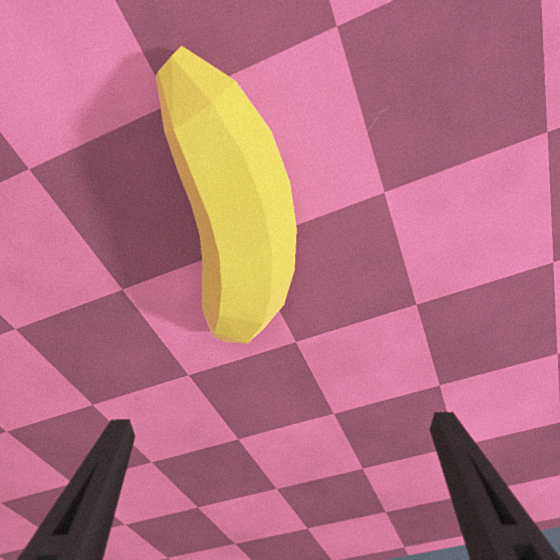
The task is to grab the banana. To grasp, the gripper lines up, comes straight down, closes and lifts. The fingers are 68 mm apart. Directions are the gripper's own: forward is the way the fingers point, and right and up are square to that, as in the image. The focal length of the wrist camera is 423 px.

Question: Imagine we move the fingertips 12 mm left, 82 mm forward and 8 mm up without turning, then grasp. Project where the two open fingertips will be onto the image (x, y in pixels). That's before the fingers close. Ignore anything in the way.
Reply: (153, 227) and (335, 223)

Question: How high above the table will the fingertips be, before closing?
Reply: 10 mm

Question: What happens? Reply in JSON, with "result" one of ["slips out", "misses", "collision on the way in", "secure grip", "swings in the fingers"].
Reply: {"result": "secure grip"}

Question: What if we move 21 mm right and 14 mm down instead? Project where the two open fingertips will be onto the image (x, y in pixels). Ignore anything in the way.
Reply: (231, 461) and (507, 454)

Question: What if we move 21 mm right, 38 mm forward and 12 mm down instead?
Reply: (239, 347) and (453, 342)

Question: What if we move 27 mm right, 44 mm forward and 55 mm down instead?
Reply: (263, 418) and (439, 414)

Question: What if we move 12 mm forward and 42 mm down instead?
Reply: (172, 480) and (393, 475)

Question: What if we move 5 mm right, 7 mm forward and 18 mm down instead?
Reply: (175, 445) and (431, 439)
